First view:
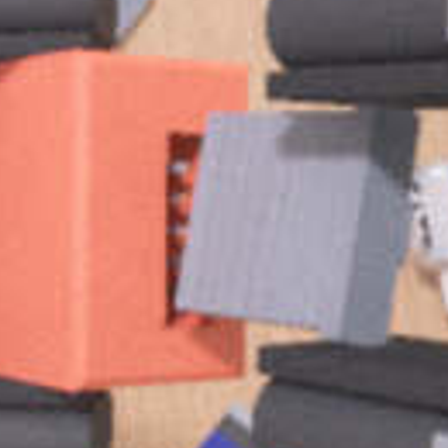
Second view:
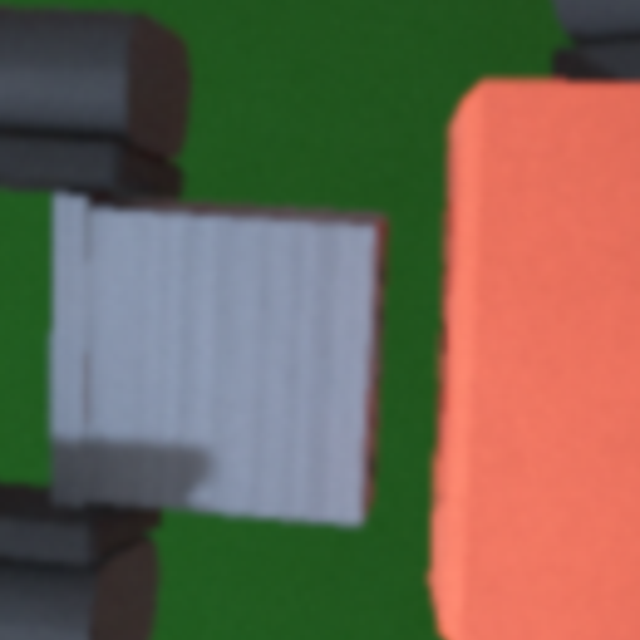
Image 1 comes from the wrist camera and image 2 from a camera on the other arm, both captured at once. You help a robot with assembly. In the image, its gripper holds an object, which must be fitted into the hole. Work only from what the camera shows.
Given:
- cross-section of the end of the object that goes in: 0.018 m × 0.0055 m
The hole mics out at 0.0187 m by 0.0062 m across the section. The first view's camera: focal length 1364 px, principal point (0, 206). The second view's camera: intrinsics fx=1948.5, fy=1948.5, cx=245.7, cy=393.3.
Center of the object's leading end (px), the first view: (210, 215)
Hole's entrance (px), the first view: (191, 230)
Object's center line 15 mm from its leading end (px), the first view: (339, 223)
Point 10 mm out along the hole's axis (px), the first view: (261, 233)
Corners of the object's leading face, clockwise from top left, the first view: (205, 112), (247, 126), (215, 316), (172, 307)
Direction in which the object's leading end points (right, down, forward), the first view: [-0.59, -0.04, 0.81]
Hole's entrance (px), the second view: (445, 346)
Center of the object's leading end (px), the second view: (376, 368)
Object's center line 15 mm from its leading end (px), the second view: (133, 350)
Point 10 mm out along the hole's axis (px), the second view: (279, 339)
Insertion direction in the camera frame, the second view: [1.00, 0.04, -0.06]
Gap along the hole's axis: 4.1 mm
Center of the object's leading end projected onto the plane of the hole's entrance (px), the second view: (444, 371)
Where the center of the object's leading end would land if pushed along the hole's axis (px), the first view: (183, 214)
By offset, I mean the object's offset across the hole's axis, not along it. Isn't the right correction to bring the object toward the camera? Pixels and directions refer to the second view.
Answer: No
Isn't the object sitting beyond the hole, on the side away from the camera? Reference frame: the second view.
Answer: No
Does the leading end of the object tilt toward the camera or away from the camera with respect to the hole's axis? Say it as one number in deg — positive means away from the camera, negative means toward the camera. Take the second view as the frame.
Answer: -6
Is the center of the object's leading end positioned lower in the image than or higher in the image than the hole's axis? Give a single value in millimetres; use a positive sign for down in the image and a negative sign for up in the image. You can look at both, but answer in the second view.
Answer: 1.5
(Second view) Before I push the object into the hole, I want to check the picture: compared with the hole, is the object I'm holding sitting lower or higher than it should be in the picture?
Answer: lower
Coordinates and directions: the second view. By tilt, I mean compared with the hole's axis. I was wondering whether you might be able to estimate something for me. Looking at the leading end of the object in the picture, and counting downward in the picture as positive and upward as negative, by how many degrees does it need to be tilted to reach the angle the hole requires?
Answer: -2°
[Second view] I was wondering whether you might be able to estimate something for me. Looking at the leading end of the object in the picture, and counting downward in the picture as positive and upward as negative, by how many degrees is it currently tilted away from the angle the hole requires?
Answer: +2°
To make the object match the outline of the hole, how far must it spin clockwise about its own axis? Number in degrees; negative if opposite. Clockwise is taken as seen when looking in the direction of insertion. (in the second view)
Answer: -11
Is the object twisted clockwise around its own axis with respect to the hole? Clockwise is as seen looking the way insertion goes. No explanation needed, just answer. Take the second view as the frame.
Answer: Yes
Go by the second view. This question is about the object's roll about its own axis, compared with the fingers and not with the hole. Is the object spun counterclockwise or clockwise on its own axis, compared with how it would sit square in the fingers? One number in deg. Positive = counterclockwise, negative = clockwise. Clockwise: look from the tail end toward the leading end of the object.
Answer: -11
